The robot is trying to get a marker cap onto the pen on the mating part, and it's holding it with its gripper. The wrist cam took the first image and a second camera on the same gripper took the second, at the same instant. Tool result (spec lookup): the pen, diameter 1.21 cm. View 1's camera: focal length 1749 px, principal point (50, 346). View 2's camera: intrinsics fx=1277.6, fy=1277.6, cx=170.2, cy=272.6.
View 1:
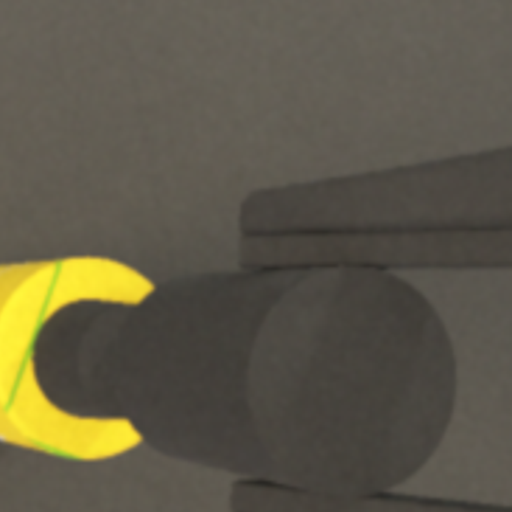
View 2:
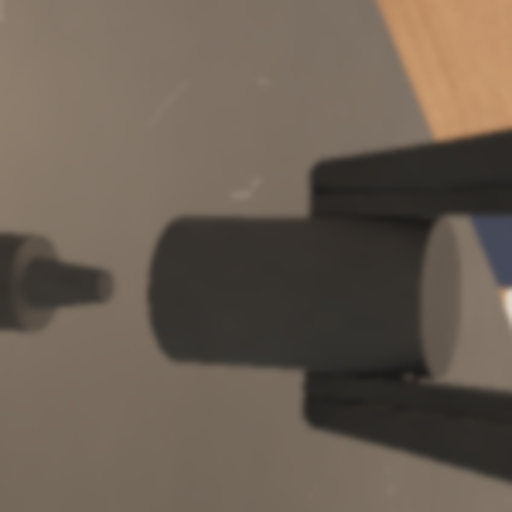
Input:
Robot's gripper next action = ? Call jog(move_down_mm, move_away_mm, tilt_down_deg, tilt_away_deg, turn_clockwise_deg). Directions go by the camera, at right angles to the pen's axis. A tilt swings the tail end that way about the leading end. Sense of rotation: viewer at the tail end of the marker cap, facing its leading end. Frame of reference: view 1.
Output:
jog(0.0, 0.4, 0, 0, 0)
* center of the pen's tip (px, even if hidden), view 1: (167, 364)
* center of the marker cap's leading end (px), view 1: (200, 367)
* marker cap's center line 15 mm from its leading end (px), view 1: (274, 374)
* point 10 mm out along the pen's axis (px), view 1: (210, 368)
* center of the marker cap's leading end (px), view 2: (179, 289)
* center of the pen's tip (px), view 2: (106, 286)
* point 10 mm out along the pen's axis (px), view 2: (189, 289)
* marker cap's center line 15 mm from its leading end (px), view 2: (313, 294)
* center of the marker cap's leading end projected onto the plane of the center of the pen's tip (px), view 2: (108, 286)
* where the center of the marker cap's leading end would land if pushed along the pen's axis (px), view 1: (163, 364)
